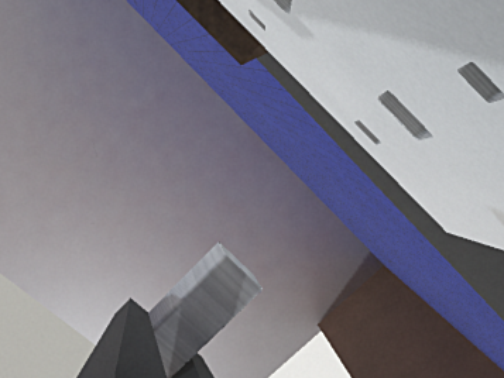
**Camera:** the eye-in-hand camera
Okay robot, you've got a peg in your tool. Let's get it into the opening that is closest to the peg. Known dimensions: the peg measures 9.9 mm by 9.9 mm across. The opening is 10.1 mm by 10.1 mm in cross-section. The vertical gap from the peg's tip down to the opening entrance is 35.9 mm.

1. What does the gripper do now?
Swing the peg's back end 4° away from the camera, pivoting on its leading end. Twist it 15° counterclockwise, as seen from its back end. Shift the peg 1.5 mm down in the image and 2.4 mm toward the camera. Then push it straight in.
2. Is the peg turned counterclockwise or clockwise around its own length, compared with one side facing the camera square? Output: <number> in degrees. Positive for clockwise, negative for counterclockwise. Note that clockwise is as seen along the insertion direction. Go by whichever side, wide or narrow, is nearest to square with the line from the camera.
19
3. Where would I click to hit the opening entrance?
[403, 116]
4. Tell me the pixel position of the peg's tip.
[240, 264]
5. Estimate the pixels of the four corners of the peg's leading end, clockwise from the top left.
[217, 240], [253, 274], [264, 291], [225, 254]
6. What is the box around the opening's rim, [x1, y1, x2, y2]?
[376, 89, 434, 140]
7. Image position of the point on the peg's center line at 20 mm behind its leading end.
[165, 338]
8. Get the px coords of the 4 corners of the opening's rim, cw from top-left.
[376, 98], [388, 89], [434, 137], [417, 140]
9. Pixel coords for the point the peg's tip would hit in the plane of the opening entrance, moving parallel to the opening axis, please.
[394, 112]
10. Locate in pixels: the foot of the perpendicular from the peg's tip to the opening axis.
[244, 271]
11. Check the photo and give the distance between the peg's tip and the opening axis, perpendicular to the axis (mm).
2.8 mm
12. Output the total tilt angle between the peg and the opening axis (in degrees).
4°
